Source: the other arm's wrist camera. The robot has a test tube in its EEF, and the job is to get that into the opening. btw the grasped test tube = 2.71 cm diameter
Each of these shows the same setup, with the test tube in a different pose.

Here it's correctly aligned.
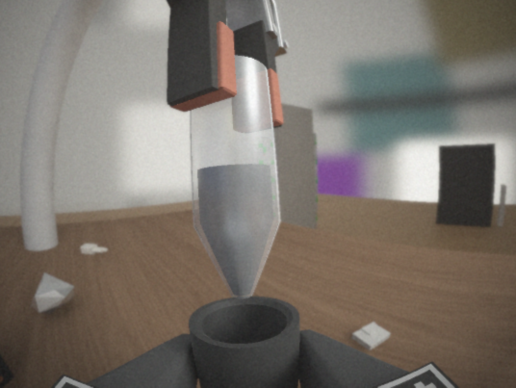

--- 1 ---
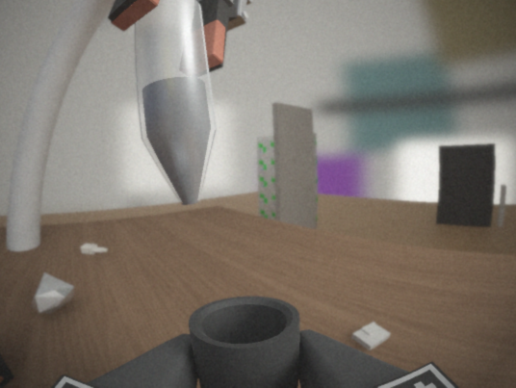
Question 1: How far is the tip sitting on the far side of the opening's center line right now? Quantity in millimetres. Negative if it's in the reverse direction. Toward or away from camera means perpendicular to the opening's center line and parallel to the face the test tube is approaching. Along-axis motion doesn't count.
10.9

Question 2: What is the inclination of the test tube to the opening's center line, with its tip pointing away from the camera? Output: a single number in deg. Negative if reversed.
10

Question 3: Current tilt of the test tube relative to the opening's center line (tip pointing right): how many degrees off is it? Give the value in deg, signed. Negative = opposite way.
7

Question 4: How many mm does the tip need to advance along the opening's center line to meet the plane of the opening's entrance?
40.3 mm

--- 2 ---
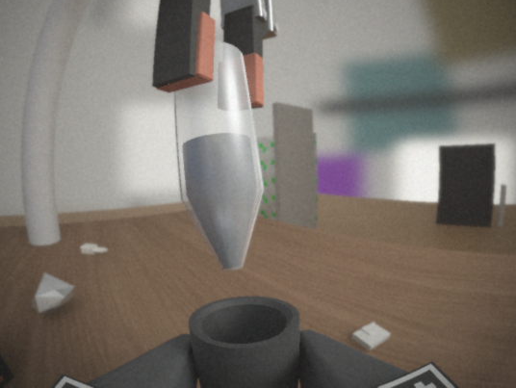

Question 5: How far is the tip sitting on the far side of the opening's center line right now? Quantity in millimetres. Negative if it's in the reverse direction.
1.8

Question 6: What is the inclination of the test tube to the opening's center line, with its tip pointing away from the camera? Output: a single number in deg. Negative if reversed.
-3

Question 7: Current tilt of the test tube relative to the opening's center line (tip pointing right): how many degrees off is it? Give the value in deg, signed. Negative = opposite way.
4

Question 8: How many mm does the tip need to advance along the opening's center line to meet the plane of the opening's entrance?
18.3 mm

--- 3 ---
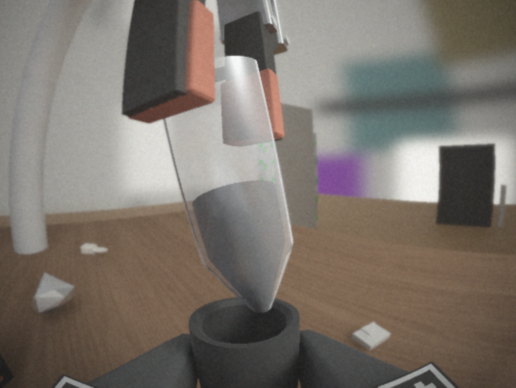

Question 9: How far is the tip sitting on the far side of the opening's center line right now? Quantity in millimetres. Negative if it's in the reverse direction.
1.2

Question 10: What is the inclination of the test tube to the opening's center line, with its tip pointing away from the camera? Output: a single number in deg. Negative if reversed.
16

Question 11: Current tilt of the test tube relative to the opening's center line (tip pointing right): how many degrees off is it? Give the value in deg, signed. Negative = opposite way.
9

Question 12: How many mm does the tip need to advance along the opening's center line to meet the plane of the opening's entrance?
3.4 mm
